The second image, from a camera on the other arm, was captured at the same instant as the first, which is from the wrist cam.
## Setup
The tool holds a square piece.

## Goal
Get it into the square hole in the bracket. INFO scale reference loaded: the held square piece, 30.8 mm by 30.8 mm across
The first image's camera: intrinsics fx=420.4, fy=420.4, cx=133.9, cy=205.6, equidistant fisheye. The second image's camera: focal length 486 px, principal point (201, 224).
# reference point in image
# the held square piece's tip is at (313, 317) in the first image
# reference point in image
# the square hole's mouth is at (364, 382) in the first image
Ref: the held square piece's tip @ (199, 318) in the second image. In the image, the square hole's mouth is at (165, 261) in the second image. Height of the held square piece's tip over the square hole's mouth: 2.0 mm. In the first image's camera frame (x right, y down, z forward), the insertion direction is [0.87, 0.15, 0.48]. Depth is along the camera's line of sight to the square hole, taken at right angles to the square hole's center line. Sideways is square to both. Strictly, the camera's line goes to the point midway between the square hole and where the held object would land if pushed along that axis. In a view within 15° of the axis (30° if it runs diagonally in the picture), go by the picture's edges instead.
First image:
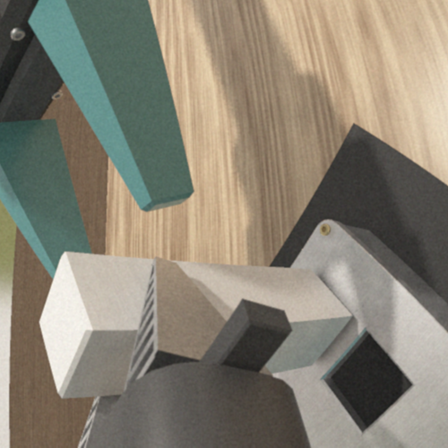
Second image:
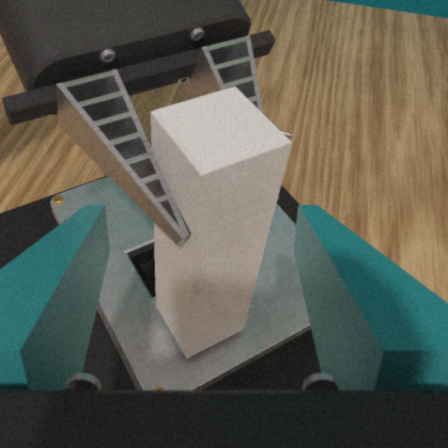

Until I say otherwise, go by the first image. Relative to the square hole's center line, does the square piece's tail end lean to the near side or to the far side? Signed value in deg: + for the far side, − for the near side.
+1
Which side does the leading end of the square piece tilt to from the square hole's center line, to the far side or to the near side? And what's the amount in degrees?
1° to the near side
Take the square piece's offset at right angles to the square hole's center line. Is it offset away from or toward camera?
Away
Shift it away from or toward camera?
Toward
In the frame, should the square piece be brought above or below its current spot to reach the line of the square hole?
Below
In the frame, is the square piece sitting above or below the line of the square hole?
Above
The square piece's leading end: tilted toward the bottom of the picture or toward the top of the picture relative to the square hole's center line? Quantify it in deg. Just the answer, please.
1° up
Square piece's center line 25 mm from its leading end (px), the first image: (277, 320)
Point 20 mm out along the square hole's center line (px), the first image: (339, 391)
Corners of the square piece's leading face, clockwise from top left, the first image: (312, 272), (350, 315), (313, 361), (280, 318)
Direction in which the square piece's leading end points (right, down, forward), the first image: [0.87, 0.13, 0.47]
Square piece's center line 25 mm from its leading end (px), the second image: (202, 290)
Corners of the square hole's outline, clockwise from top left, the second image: (126, 251), (178, 230), (206, 271), (152, 296)
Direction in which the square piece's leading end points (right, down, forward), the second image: [-0.06, 0.64, 0.76]
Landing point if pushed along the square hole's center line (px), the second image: (199, 320)
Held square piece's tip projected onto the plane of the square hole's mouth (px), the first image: (316, 317)
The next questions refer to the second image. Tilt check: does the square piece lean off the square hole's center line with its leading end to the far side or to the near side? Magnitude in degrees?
1° to the near side
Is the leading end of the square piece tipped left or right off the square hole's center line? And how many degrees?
1° left
